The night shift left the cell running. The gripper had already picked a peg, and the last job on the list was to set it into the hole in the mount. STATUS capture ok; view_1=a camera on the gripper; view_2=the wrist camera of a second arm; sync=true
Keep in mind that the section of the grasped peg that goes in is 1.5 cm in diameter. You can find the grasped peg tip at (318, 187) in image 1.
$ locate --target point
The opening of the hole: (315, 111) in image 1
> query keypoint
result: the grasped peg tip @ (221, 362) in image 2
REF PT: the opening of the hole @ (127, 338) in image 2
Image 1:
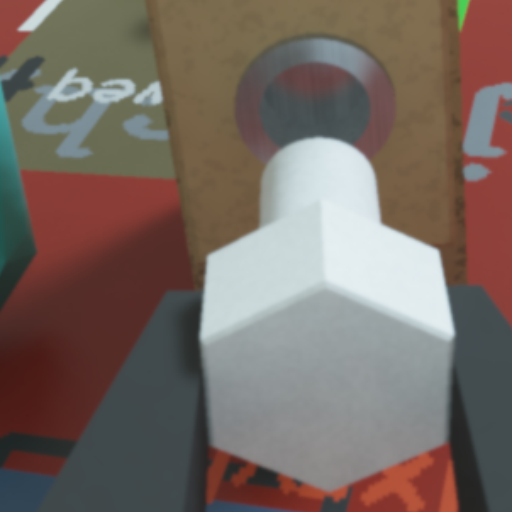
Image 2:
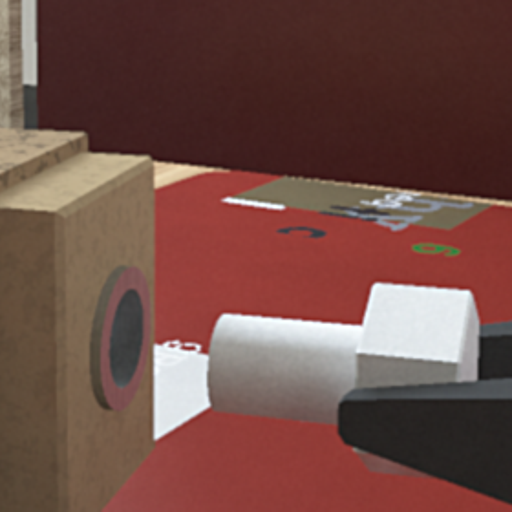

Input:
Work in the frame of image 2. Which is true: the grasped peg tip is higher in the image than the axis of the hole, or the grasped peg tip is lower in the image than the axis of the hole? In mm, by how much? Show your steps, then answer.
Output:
Tip at (221, 362), hole at (127, 338)
Gap along the axis ≈ 15.7 mm
Pushed straight in, it lands at (126, 353)
Its miss has a component of 15.0 px toward the bottom of the picture
Scale that way ≈ 6.4 px/mm
Offset = 15.0 / 6.4 = 2.3 mm
So: Lower, 2.3 mm
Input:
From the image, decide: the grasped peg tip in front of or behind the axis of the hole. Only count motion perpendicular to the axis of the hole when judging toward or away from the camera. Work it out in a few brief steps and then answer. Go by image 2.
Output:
Image 2: tip at (221, 362), hole at (127, 338)
Image 1: tip at (318, 187), hole at (315, 111)
Let g be the gap along the axis, d the offset away from image 2's camera, and s the offset downward in image 2
s ≈ 2.3 mm
In image 2 it looks 15.0 mm out along the axis: 0.94 g + 0.33 d = 15.0
In image 1 it looks -0.1 mm across the axis (right is positive): 0.95 d - 0.3 s = -0.1
Solving: g = 15.7 mm, d = 0.6 mm
So: Behind
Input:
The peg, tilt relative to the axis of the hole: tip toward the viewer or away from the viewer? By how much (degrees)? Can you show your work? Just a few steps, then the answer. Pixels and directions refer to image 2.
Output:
If it were straight, the peg would be seen about 74° from end-on
It's seen about 74° from end-on
Its back end leans 74 - 74 = 0°
So: 0°
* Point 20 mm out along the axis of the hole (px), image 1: (318, 190)
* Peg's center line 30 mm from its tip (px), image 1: (325, 339)
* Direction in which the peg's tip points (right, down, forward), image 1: [0.03, -0.50, 0.87]
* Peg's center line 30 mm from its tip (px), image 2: (410, 381)
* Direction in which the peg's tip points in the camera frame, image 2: [-0.97, -0.04, 0.25]
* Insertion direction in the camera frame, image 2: [-0.97, -0.04, 0.25]
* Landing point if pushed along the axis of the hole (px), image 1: (315, 126)
